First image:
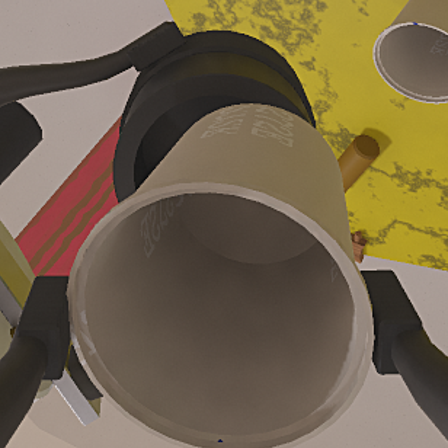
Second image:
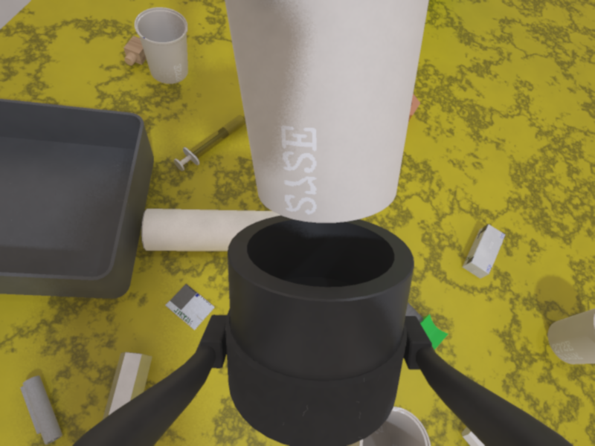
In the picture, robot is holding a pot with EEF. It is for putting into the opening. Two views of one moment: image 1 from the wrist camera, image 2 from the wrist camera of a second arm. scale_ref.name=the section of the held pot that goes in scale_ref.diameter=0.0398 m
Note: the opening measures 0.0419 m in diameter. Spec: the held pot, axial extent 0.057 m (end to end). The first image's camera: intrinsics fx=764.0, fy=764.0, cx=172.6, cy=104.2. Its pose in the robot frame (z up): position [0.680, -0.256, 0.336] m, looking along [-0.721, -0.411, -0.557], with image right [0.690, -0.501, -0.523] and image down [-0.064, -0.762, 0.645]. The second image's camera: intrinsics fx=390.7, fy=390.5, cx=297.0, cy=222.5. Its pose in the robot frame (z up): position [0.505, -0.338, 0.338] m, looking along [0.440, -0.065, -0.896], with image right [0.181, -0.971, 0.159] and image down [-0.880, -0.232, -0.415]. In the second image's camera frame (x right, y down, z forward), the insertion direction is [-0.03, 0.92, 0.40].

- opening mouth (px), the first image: (217, 176)
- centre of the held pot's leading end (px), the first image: (253, 187)
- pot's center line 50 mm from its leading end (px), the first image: (220, 303)
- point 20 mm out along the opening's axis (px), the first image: (217, 209)
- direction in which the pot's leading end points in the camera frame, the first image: [0.21, -0.29, 0.94]
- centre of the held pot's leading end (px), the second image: (326, 187)
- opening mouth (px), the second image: (320, 246)
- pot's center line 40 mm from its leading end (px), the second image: (325, 36)
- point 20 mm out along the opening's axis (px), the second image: (324, 180)
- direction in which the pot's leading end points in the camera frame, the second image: [0.04, 0.85, 0.52]
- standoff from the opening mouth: 15 mm
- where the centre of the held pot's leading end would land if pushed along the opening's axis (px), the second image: (323, 234)
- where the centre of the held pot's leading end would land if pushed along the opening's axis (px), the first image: (250, 163)
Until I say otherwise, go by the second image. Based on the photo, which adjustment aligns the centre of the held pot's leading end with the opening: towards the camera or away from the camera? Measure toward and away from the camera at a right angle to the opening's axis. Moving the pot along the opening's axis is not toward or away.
towards
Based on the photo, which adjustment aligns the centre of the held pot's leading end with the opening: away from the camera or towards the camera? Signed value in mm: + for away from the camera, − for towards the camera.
-9
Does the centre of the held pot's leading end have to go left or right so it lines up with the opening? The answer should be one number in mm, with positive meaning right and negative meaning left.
-1
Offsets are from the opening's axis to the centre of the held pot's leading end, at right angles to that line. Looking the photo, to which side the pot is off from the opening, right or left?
Right
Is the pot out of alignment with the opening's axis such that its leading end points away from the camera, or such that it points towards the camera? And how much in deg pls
away, 8°
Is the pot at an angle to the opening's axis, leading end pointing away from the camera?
yes
